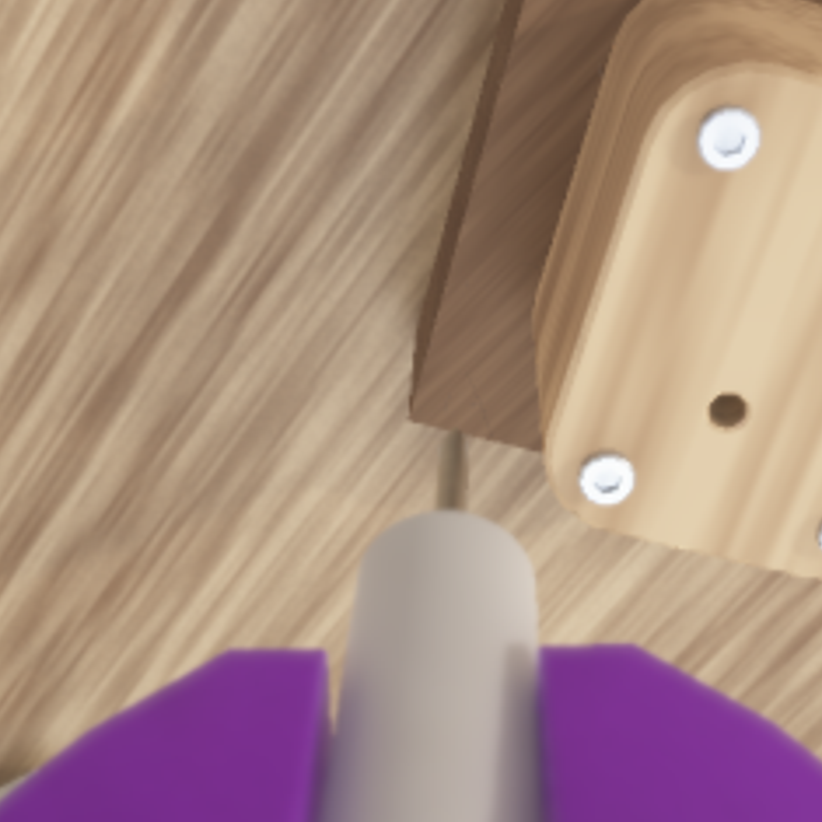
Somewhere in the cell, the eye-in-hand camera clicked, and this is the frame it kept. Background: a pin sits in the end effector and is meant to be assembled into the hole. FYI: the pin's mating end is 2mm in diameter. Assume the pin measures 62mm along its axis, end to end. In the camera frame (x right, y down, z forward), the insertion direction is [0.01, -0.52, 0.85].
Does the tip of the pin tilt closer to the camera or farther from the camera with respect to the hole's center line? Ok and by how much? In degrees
farther, 1 degree
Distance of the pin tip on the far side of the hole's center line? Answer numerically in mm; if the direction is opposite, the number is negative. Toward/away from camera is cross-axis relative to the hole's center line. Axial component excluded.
-10.2
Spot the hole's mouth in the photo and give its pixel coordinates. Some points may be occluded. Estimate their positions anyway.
(728, 412)
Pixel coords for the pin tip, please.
(455, 428)
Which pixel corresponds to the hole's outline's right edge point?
(747, 409)
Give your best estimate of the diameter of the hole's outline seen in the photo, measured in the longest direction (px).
40 px
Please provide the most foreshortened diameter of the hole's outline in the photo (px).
34 px
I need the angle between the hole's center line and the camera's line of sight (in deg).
28 degrees
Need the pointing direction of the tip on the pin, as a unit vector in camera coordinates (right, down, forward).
[0.03, -0.51, 0.86]
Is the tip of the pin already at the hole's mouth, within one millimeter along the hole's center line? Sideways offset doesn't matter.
no
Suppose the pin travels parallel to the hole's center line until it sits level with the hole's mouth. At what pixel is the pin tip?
(457, 334)
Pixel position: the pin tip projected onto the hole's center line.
(758, 512)
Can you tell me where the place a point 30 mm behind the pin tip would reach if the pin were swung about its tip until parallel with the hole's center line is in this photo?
(449, 694)
